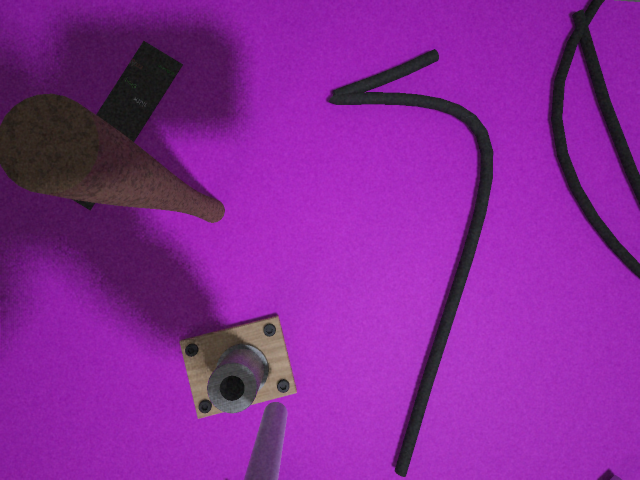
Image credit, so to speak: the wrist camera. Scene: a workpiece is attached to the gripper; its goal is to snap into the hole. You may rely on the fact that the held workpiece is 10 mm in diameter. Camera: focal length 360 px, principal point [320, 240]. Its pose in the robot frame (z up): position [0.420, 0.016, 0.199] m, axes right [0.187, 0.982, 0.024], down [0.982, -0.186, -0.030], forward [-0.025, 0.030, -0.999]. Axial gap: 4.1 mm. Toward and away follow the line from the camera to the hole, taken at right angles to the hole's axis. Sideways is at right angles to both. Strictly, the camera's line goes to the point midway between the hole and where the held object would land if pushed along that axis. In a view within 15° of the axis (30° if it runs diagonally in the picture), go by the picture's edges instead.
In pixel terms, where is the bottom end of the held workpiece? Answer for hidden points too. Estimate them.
[275, 413]

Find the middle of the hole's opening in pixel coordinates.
[232, 388]

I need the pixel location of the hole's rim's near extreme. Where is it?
[236, 376]

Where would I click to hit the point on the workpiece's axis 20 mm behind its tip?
[270, 438]

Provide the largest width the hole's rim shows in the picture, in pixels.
25

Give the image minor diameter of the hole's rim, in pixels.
25

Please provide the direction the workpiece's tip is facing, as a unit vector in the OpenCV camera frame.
[-0.02, 0.03, 1.00]

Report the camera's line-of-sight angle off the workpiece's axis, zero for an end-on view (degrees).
24

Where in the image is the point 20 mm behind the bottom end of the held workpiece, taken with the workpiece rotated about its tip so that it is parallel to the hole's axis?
[270, 438]

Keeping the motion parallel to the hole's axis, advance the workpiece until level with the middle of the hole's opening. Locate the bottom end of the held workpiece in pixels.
[276, 409]

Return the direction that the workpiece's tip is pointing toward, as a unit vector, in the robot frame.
[0.00, 0.00, -1.00]

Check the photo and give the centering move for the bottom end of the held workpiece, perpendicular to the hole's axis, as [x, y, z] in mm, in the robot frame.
[-12.6, -17.0, 0.0]

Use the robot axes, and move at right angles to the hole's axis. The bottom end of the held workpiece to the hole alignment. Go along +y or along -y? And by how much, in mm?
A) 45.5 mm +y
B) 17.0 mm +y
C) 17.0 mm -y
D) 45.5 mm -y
C

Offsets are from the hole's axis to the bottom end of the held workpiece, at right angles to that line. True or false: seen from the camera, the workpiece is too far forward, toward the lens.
False

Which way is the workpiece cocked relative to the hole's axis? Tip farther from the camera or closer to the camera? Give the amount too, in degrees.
0 degrees
